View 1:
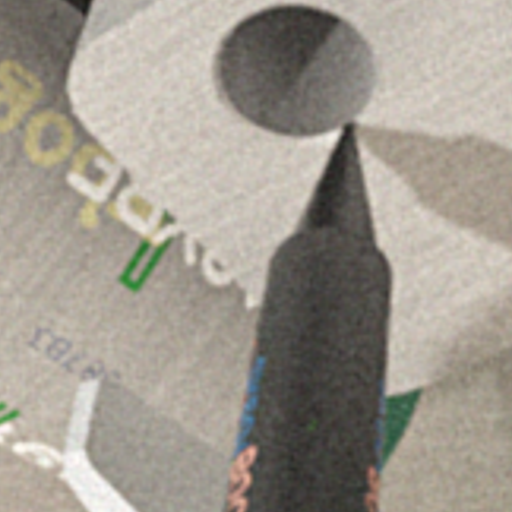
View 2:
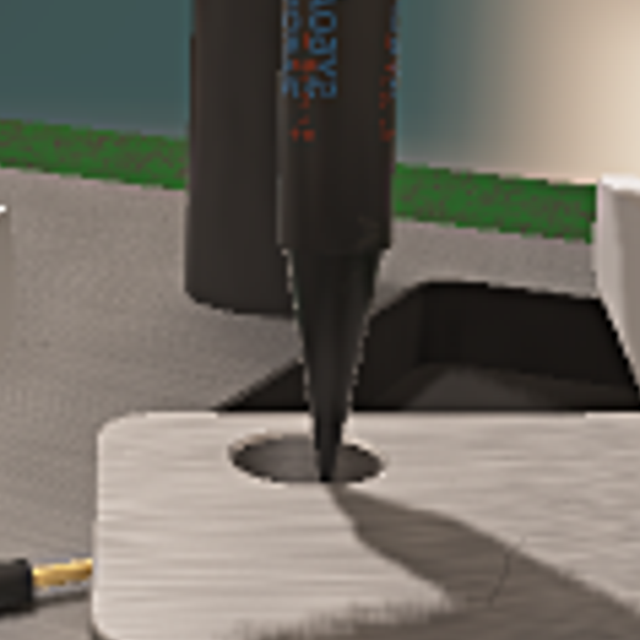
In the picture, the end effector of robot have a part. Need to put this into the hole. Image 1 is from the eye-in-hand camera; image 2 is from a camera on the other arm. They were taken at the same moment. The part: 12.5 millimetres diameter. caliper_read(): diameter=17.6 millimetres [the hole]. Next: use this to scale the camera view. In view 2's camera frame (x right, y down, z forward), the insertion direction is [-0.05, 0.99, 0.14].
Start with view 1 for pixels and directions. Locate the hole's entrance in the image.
(297, 77)

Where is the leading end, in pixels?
(348, 127)

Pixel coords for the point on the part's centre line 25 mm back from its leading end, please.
(331, 264)

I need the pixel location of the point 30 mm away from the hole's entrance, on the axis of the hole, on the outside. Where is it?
(279, 253)

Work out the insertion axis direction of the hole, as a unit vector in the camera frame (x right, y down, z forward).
[-0.03, -0.64, 0.77]

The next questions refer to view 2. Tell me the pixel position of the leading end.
(326, 482)

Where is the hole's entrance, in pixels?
(308, 456)

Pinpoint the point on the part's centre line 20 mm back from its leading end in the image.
(332, 306)

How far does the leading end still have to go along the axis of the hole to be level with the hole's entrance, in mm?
0.2 mm

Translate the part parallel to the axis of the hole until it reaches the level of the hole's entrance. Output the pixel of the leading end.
(326, 483)

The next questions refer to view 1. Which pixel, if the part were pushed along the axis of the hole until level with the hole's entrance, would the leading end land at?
(348, 126)

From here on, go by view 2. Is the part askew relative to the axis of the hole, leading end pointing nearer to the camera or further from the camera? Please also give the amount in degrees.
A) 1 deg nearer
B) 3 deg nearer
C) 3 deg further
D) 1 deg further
B

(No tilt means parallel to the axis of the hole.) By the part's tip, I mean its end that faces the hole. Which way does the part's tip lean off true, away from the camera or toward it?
Toward

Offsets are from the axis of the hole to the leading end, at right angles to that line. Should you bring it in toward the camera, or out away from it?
Out away from it

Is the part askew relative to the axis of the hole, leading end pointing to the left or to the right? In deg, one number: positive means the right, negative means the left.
1

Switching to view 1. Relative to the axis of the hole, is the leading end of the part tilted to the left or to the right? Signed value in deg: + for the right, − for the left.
3

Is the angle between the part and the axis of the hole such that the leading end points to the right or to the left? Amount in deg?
3 deg right
